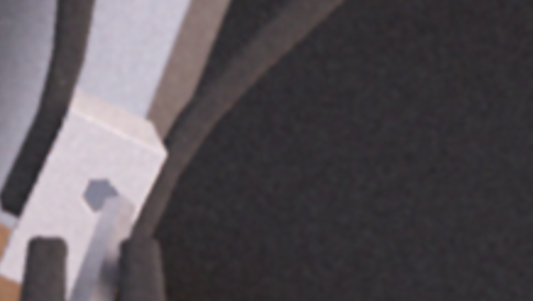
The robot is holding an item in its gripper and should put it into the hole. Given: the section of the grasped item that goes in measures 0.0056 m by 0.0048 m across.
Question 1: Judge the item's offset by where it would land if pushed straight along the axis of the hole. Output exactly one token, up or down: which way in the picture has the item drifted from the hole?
down
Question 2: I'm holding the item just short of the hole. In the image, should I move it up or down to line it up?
up
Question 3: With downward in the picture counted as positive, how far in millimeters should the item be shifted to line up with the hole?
-1 mm
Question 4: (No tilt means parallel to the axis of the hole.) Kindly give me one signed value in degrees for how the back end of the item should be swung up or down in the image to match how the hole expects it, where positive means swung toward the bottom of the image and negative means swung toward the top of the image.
-3°
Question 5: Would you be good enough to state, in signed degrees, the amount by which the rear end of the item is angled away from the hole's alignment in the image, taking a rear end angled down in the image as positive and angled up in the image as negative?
+3°
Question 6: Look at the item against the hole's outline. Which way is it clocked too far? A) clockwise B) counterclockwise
B
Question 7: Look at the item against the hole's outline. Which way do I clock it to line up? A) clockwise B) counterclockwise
A
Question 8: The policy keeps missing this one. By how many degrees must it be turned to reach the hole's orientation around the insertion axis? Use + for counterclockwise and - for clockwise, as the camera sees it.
-10°
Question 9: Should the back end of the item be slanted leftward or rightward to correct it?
It should be slanted rightward.
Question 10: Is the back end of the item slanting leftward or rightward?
It slants leftward.
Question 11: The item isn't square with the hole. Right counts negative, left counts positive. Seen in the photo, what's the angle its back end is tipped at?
5°
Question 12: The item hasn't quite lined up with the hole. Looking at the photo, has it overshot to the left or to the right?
It has overshot to the right.
